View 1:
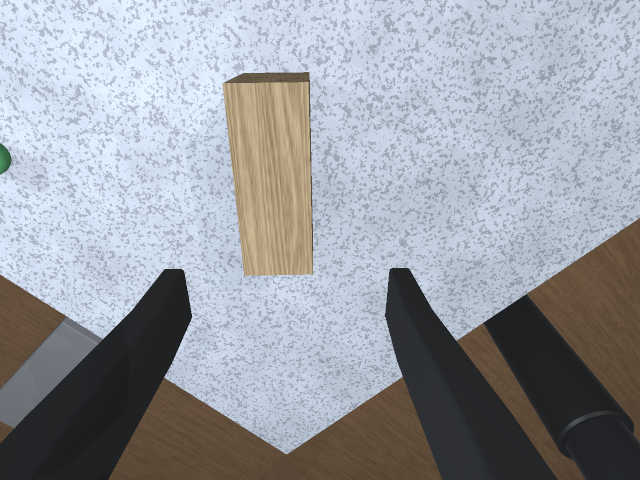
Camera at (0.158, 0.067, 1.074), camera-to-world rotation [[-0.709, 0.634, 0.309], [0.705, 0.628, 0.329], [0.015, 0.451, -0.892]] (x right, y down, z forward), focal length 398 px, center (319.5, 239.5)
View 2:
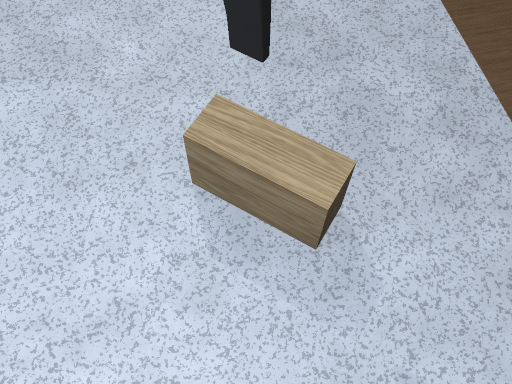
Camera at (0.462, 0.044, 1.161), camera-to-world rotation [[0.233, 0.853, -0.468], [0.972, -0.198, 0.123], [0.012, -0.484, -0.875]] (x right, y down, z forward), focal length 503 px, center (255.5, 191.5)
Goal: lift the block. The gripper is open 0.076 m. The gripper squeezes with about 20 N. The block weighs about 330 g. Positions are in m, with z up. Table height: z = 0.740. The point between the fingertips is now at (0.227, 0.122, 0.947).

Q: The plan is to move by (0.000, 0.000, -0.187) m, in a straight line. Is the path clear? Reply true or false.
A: false
